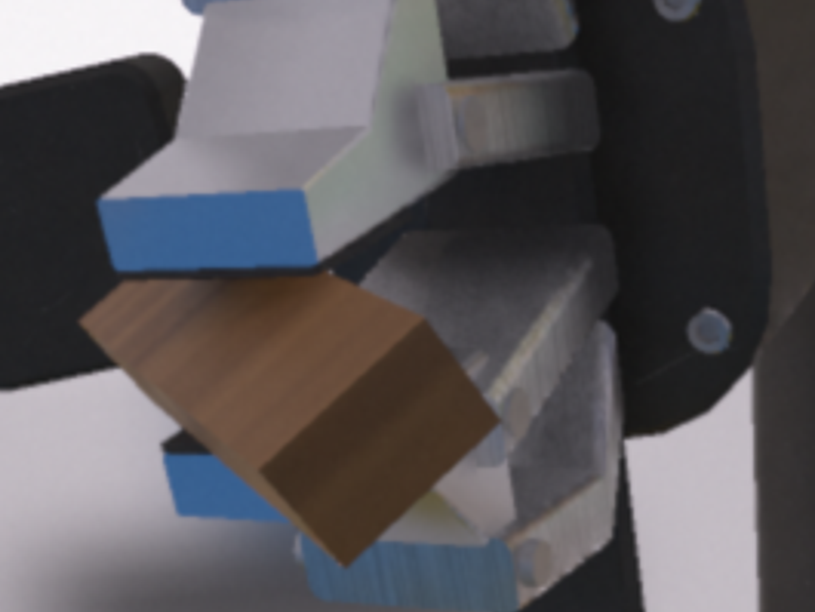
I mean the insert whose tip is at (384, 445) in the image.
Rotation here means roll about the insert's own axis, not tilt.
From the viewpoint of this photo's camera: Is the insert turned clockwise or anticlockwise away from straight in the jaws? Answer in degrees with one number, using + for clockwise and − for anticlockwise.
-26.6
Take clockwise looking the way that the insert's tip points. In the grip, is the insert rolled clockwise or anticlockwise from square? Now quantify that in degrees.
26.6 degrees clockwise
